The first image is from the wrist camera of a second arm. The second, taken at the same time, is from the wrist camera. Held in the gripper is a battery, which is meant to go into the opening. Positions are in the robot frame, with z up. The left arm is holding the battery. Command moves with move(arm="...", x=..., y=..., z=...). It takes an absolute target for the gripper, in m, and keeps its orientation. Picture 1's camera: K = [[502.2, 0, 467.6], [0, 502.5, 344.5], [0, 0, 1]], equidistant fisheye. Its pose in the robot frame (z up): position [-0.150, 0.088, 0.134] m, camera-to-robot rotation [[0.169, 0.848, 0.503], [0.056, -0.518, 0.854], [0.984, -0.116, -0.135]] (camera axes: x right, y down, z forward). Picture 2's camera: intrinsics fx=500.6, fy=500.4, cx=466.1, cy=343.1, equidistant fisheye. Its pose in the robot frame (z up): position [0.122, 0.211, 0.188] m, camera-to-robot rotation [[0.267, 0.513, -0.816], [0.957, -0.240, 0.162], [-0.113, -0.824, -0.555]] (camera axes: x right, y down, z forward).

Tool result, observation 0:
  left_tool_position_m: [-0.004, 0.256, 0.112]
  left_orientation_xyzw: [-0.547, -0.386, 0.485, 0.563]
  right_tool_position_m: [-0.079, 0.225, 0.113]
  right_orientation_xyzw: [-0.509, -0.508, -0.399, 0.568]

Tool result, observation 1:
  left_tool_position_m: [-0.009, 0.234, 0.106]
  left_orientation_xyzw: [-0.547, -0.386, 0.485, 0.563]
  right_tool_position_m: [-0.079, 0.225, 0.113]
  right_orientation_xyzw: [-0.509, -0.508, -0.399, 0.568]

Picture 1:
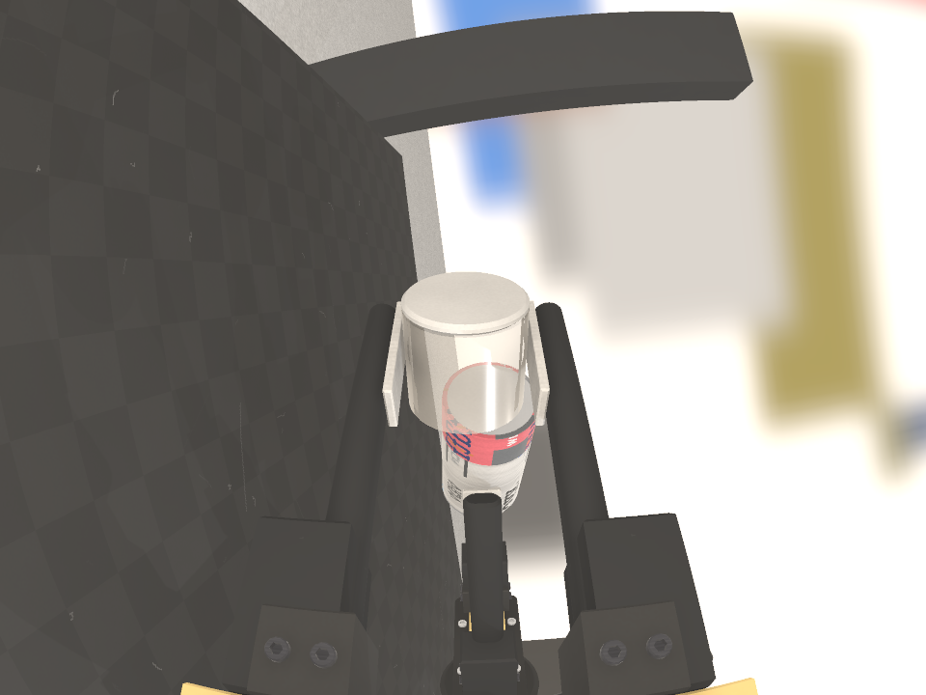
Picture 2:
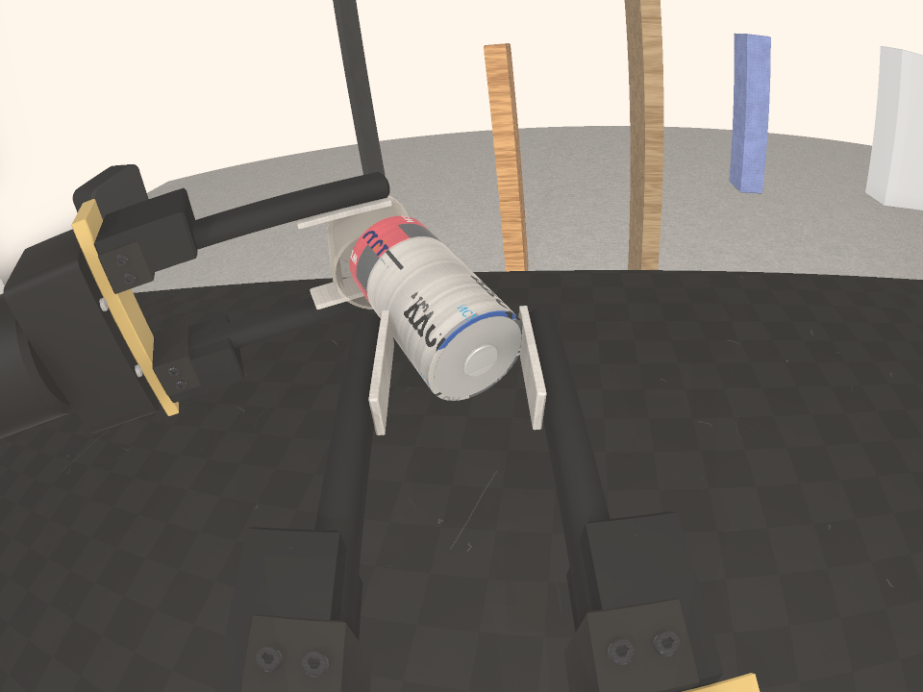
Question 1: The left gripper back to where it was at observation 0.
move(arm="left", x=-0.004, y=0.256, z=0.112)

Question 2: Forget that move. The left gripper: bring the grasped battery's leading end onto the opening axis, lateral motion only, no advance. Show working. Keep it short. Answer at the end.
Now at [-0.009, 0.234, 0.106]
Move by [-0.001, -0.005, -0.008]
x: -0.009 - 0.001 = -0.010
y: 0.234 - 0.005 = 0.229
z: 0.106 - 0.008 = 0.098
So: move(arm="left", x=-0.010, y=0.229, z=0.098)
